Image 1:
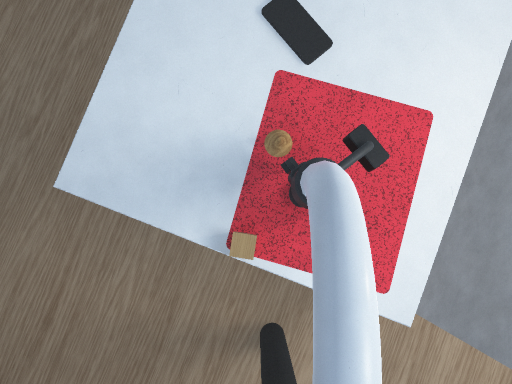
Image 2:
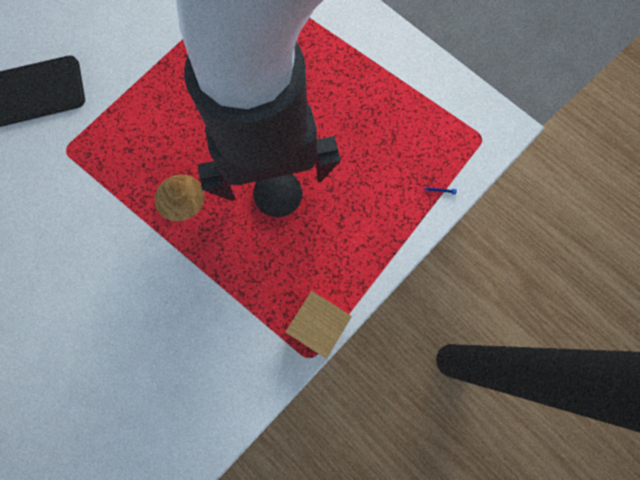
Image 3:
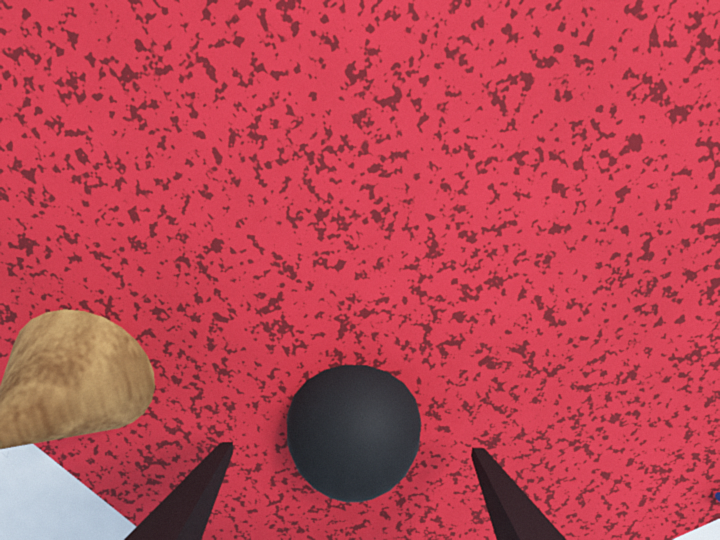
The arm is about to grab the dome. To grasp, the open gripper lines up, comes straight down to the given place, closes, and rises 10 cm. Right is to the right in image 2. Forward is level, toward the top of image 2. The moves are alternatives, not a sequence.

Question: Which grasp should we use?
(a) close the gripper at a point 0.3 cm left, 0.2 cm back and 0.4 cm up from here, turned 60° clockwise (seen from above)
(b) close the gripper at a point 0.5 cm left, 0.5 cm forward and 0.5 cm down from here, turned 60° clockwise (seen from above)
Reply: (b)

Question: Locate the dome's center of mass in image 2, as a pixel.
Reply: [277, 190]

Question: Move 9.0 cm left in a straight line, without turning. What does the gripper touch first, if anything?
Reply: The dome
